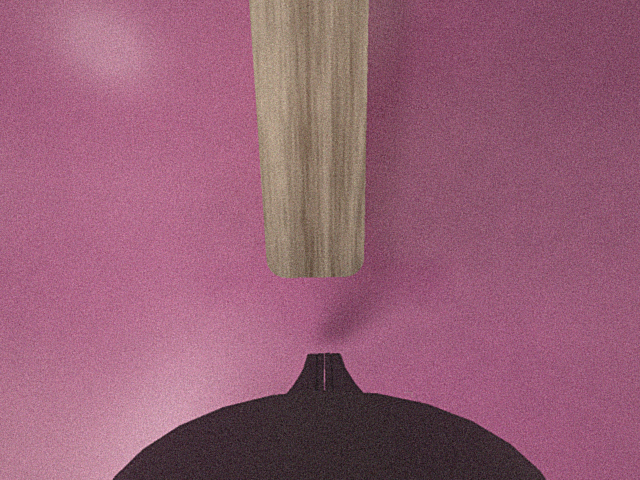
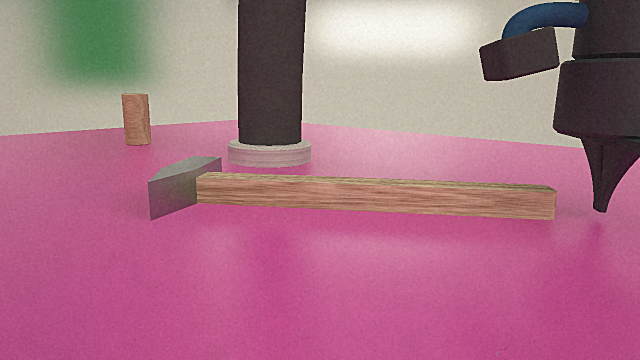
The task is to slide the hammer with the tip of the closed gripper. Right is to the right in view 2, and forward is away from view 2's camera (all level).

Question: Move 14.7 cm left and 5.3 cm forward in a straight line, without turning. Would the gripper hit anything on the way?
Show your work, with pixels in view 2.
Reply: Path of the gripper's tip: [599, 210] to [363, 188]
Height above the table: 0.4 cm to 0.4 cm
After 3.0 cm, a finger hits the hammer at [548, 186].
Answer: Yes.
